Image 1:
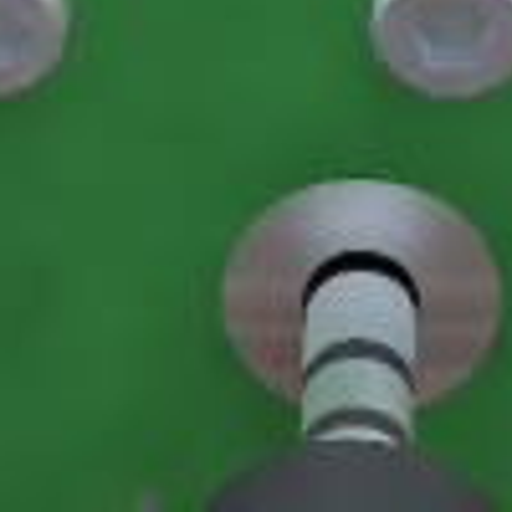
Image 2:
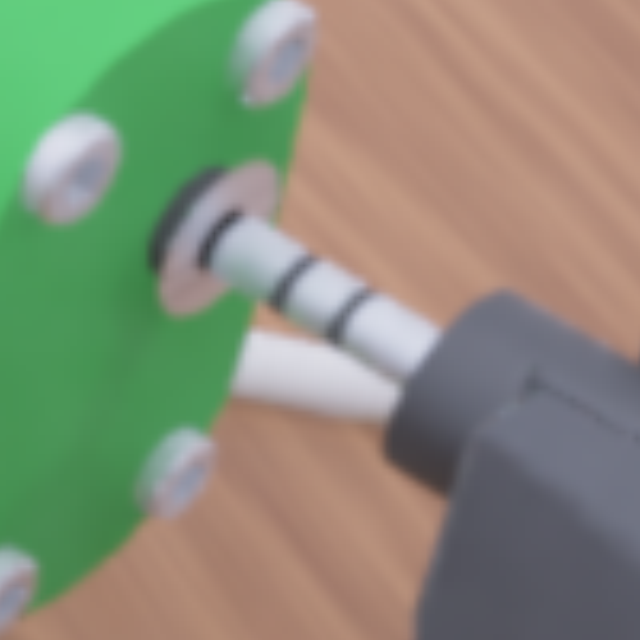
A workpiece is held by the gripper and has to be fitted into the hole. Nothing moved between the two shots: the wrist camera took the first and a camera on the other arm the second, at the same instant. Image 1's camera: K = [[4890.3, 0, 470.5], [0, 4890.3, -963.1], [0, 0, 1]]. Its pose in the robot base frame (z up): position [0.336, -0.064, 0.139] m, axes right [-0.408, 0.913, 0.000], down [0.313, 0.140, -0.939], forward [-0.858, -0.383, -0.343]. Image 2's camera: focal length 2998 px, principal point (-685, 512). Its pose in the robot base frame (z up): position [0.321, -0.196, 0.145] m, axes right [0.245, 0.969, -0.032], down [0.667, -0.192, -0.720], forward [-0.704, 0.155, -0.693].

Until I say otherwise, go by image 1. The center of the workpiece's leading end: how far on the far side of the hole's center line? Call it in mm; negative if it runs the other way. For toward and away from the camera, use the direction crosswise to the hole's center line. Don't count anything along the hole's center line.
0
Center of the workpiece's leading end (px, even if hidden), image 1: (360, 307)
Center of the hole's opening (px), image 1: (361, 298)
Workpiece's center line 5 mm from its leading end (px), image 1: (357, 400)
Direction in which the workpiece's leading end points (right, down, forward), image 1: [0.00, -0.35, 0.94]
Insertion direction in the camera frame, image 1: [0.00, -0.34, 0.94]
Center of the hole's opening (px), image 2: (219, 239)
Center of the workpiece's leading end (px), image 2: (227, 243)
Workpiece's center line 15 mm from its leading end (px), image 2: (468, 390)
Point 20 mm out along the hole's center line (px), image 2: (547, 436)
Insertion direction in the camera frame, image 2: [-0.62, -0.53, 0.58]
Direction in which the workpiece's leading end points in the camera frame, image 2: [-0.62, -0.53, 0.58]
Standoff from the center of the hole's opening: 0 mm
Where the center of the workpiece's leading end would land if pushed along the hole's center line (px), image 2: (219, 239)
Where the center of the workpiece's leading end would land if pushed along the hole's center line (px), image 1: (361, 298)
